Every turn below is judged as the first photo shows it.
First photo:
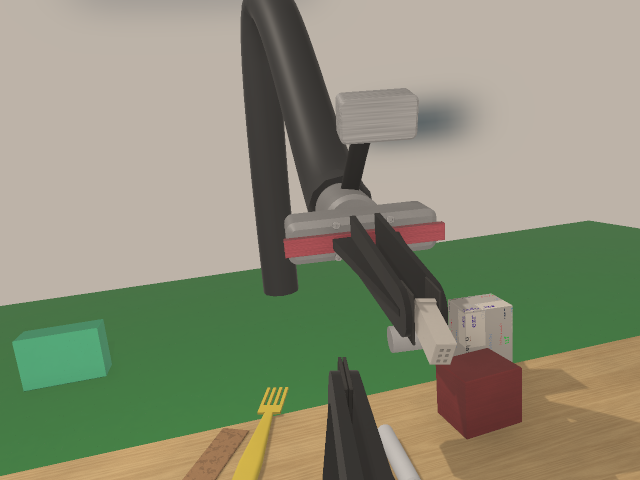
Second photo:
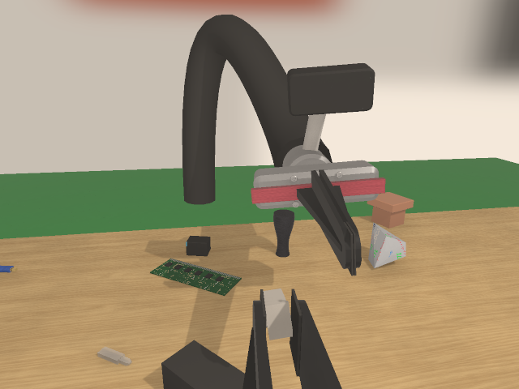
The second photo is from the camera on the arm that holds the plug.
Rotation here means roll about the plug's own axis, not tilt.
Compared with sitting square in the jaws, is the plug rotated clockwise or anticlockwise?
Clockwise
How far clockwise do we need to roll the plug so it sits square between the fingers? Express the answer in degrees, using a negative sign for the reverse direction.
-8.3
